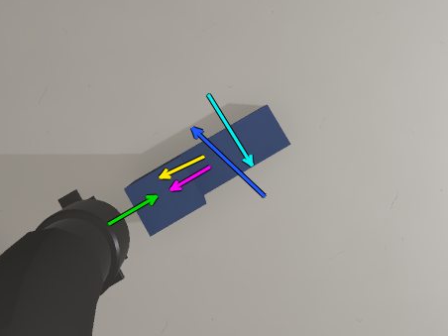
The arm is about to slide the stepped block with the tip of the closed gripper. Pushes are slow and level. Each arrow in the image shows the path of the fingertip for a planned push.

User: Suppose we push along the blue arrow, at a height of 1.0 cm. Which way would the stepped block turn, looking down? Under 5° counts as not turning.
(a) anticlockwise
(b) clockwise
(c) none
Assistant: a
